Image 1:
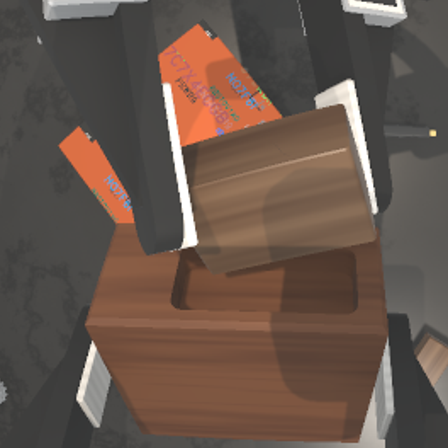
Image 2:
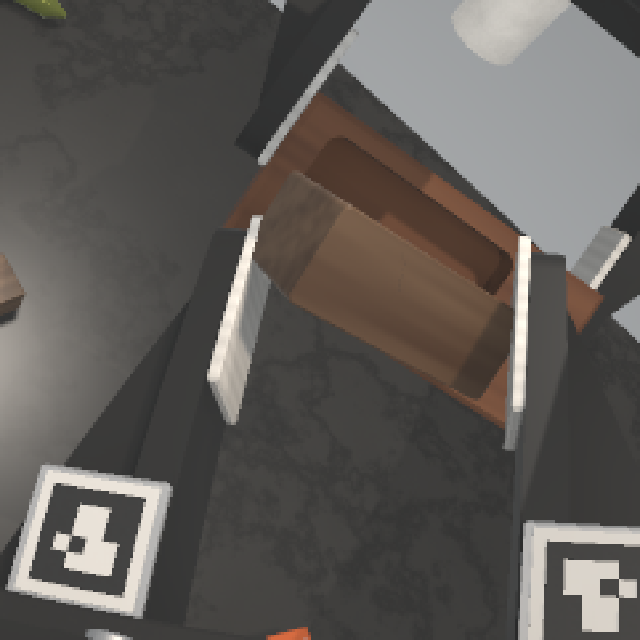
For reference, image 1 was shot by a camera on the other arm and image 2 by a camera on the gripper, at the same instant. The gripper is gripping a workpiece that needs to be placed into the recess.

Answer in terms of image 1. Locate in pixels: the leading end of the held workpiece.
(291, 233)
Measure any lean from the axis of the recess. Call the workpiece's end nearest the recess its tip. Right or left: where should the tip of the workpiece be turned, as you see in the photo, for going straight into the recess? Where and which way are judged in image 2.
right
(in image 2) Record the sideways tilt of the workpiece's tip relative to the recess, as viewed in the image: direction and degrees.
Left, 15°
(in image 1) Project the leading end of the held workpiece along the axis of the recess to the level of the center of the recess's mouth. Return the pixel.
(290, 255)
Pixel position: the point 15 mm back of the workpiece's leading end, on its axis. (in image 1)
(265, 177)
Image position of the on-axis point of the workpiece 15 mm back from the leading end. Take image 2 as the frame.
(395, 294)
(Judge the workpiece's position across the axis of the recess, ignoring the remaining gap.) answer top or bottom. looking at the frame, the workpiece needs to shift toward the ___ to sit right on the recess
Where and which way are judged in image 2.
top
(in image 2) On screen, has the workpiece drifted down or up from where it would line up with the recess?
Down
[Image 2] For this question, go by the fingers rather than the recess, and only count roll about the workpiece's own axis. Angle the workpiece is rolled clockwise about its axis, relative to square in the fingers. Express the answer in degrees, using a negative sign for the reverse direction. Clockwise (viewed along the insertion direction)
33
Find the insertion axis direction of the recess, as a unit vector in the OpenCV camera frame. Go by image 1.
[-0.03, 0.57, 0.82]
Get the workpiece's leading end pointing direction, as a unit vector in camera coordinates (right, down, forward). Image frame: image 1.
[0.28, 0.53, 0.80]
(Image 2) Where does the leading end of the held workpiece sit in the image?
(355, 262)
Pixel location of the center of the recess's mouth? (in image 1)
(265, 277)
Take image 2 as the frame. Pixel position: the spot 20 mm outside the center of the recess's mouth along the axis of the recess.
(420, 259)
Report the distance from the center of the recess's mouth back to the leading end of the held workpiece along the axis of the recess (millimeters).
6.4
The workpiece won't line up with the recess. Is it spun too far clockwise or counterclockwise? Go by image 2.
It's spun 2° too far counterclockwise.
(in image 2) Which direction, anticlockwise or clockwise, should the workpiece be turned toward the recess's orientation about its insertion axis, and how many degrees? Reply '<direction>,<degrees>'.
clockwise,2
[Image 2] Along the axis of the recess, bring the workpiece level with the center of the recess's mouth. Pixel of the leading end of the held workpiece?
(351, 256)
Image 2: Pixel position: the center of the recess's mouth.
(398, 241)
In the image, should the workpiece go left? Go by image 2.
No
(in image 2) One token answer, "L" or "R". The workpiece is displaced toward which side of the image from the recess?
L
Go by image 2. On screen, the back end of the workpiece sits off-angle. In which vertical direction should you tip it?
Up
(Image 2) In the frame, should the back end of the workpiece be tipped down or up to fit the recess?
up
